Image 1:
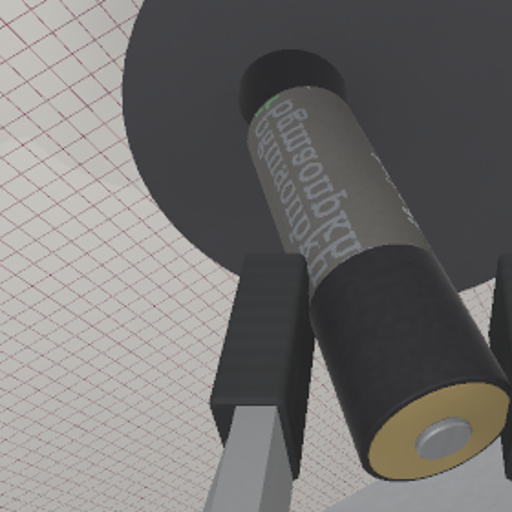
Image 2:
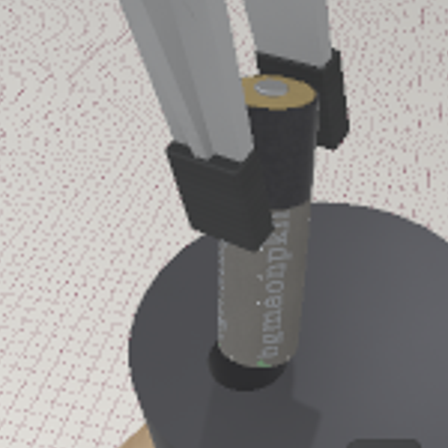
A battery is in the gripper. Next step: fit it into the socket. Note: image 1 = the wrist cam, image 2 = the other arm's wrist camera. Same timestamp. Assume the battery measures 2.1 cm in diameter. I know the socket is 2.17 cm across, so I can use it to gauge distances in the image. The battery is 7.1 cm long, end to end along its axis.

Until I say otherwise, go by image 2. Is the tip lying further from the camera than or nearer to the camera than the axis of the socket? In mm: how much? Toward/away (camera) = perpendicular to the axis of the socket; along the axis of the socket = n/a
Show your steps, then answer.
Image 2: tip at [257, 342], socket at [247, 358]
Image 1: tip at [301, 134], socket at [293, 100]
Let g be the gap along the axis, d the offset away from image 2's camera, and s the offset to the right in image 2
s ≈ 3.3 mm
In image 2 it looks 3.7 mm out along the axis: 0.63 g + 0.78 d - 0.01 s = 3.7
In image 1 it looks 6.3 mm out along the axis: 0.51 g - 0.64 d + 0.57 s = 6.3
Solving: g = 7.3 mm, d = -1.1 mm
So: Nearer, 1.1 mm
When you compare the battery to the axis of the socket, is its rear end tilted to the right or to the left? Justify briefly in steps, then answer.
Tip at [257, 342]
50 mm back along its center line: [267, 171]
If it were straight, that would be at [234, 198]
The difference has a component of 38.1 px to the right
At about 4.49 px/mm, that's 38.1 / 4.49 = 8.5 mm
Its rear end leans asin(8.5 / 50) = 10° that way, so its tip points to the left
So: Right
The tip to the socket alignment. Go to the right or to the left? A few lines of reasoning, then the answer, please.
Tip at [257, 342], socket at [247, 358]
Gap along the axis ≈ 7.3 mm
Pushed straight in, it lands at [260, 359]
Its miss has a component of 12.4 px to the right
Scale that way ≈ 3.73 px/mm
Offset = 12.4 / 3.73 = 3.3 mm
So: Left
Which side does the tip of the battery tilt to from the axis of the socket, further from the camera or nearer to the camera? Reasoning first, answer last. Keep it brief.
Tip at [257, 342]
50 mm back along its center line: [267, 171]
If it were straight, that would be at [234, 198]
The difference has a component of 27.1 px further from the camera
At about 2.87 px/mm, that's 27.1 / 2.87 = 9.4 mm
Its rear end leans asin(9.4 / 50) = 11° that way, so its tip points nearer to the camera
So: Nearer
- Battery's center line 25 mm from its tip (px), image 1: [338, 213]
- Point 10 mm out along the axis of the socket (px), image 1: [292, 128]
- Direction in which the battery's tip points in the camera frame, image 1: [-0.35, -0.65, 0.68]
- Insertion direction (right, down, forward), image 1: [-0.10, -0.68, 0.72]
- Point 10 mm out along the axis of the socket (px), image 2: [243, 334]
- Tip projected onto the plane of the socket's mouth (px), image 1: [302, 114]
